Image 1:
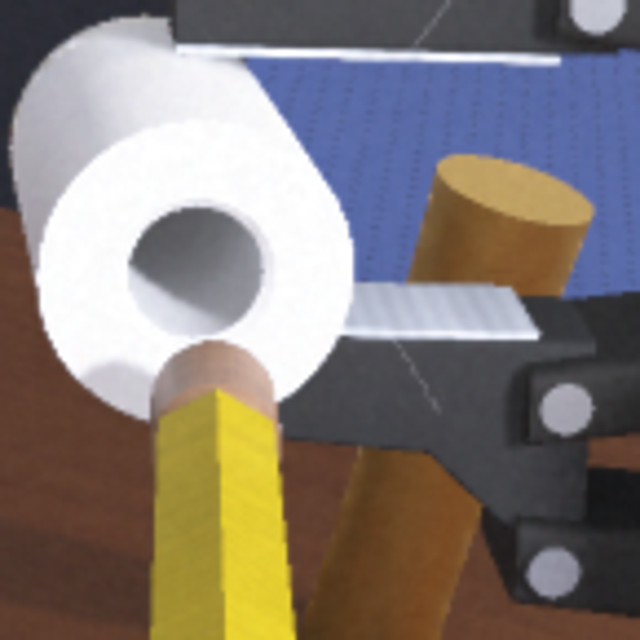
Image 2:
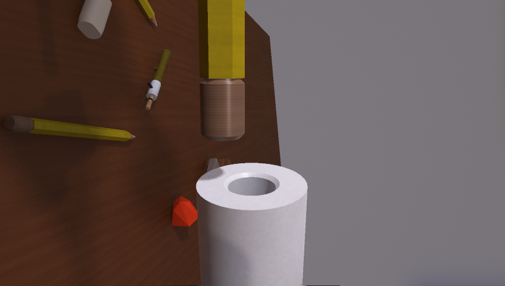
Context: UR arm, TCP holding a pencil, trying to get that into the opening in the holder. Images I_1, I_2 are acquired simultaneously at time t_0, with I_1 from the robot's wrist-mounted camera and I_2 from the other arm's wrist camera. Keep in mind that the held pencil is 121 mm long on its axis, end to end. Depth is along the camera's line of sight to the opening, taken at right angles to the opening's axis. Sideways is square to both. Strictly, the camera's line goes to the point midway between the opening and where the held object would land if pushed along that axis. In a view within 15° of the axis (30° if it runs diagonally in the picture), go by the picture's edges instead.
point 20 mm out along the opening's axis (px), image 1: (231, 357)
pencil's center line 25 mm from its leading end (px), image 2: (221, 10)
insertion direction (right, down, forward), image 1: [-0.12, -0.25, 0.96]

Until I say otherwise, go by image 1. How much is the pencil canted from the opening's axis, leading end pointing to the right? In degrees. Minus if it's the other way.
6

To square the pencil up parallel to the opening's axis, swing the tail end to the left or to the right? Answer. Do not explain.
right

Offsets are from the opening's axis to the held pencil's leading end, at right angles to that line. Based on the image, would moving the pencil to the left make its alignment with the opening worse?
Yes
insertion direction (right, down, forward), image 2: [0.00, 0.95, 0.31]
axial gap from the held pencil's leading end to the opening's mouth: 10 mm
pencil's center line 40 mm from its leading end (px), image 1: (219, 612)
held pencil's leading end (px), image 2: (222, 137)
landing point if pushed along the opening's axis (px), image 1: (196, 352)
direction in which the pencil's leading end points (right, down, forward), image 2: [-0.01, 0.98, 0.20]
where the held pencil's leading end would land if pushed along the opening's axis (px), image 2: (223, 183)

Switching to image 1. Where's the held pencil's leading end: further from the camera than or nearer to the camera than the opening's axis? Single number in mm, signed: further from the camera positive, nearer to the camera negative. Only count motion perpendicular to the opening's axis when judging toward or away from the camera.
6

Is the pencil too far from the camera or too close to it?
Too far from the camera, by 6 mm.
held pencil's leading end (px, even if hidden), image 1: (213, 395)
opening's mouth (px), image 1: (196, 276)
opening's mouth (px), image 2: (251, 183)

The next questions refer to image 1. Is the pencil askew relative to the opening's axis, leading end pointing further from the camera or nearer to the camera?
further
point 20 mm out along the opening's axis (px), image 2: (251, 90)

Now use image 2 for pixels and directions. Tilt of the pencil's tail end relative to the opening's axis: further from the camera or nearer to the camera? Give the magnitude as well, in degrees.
further, 6 degrees

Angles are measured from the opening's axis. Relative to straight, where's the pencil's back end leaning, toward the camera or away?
It's leaning away from the camera.

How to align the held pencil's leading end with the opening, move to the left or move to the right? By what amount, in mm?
right, 6 mm
